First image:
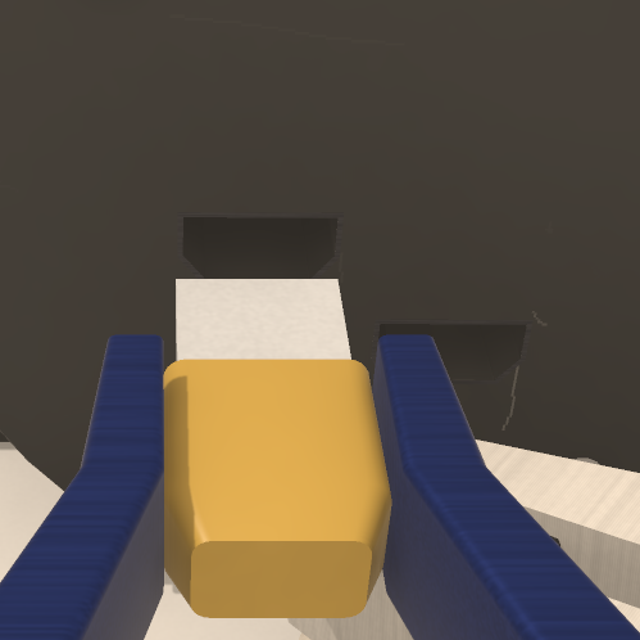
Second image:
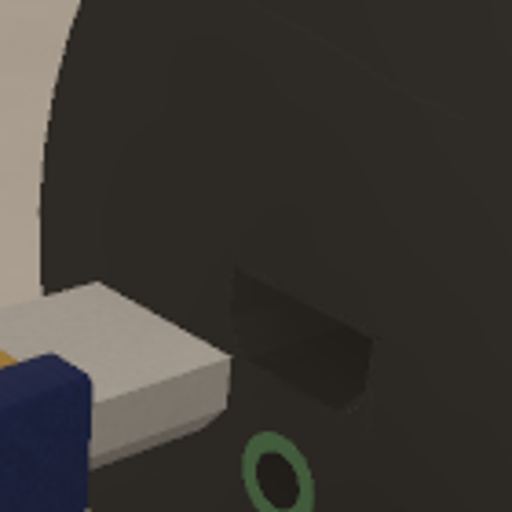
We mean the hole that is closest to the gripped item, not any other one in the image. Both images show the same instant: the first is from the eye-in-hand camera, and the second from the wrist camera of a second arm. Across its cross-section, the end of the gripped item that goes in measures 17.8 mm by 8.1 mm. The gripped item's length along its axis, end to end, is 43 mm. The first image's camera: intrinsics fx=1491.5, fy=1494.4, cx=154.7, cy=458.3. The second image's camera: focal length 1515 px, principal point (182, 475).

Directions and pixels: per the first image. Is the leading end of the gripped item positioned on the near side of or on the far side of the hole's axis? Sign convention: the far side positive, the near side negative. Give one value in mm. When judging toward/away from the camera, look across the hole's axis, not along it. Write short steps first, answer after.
The first image: tip at (255, 308), hole at (259, 248)
The second image: tip at (160, 359), hole at (295, 343)
Let g be the gap along the axis, d the offset away from the first image's camera, and s the offset to the right in the first image
s ≈ -1.0 mm
In the first image it looks 6.5 mm out along the axis: 0.53 g + 0.85 d = 6.5
In the second image it looks -2.4 mm across the axis (down is positive): 0.88 d + 0.48 s = -2.4
Solving: g = 15.8 mm, d = -2.2 mm
=> -2.2
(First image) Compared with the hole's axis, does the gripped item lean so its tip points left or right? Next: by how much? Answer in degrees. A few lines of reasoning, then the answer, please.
Tip at (255, 308)
30 mm back along its center line: (271, 483)
If it were straight, that would be at (269, 482)
The difference has a component of 2.0 px right
At about 10.37 px/mm, that's 2.0 / 10.37 = 0.2 mm
Its rear end leans asin(0.2 / 30) = 0° that way
=> 0°
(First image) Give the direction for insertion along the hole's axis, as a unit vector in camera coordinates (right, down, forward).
[0.01, -0.64, 0.77]
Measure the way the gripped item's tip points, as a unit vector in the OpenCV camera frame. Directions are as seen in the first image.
[0.00, -0.64, 0.77]
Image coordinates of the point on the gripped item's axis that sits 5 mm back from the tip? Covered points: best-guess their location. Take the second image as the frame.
(117, 373)
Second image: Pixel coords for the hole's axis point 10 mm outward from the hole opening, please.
(218, 369)
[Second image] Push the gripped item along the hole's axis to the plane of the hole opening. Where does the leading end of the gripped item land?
(289, 318)
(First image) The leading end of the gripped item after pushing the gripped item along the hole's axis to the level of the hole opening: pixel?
(249, 233)
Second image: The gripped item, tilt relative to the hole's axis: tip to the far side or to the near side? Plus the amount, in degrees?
0°
